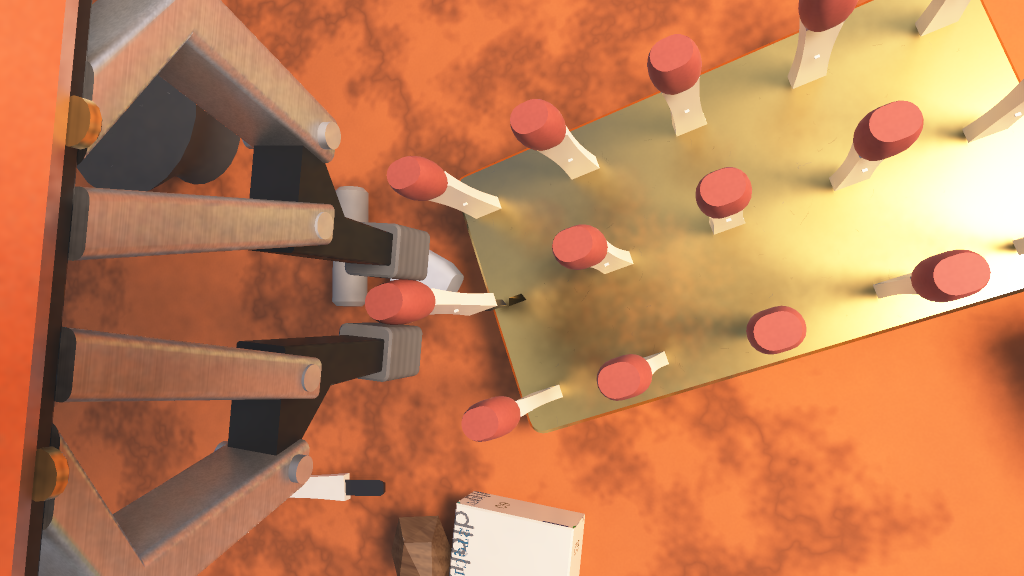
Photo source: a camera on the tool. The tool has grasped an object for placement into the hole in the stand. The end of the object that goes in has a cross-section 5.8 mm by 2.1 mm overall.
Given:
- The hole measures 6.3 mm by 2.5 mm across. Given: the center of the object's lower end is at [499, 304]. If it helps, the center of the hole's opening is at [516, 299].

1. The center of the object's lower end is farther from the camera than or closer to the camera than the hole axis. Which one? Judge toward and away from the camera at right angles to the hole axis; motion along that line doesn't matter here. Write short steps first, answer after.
Tip at [499, 304], hole at [516, 299]
Gap along the axis ≈ 2.4 mm
Pushed straight in, it lands at [501, 304]
Its miss has a component of 14.6 px farther from the camera
Scale that way ≈ 2.96 px/mm
Offset = 14.6 / 2.96 = 4.9 mm
Final answer: Farther
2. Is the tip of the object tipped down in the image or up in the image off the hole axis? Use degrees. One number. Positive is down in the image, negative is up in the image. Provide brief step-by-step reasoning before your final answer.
Tip at [499, 304]
50 mm back along its center line: [430, 302]
If it were straight, that would be at [430, 302]
The difference has a component of 0.8 px down in the image
At about 4.05 px/mm, that's 0.8 / 4.05 = 0.2 mm
Its tail end leans asin(0.2 / 50) = 0° that way
Final answer: 0
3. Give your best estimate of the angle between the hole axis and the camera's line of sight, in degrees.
18 deg
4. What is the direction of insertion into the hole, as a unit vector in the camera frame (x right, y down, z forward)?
[0.32, 0.05, 0.95]
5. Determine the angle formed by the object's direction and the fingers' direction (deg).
0 deg
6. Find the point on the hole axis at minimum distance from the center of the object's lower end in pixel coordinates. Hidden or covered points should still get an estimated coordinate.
[514, 299]
